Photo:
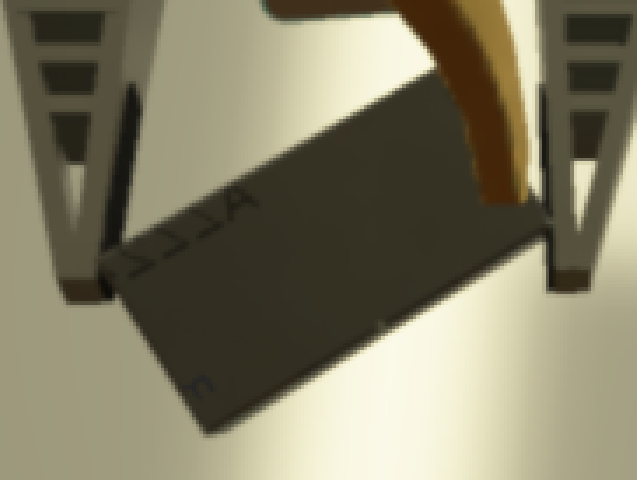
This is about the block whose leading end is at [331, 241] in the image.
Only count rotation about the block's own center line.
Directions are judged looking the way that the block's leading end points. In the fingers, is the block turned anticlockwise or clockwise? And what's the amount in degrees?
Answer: Clockwise, 30 deg
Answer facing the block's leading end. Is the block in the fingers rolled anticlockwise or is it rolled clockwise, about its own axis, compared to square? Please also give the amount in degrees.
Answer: Anticlockwise, 30 deg
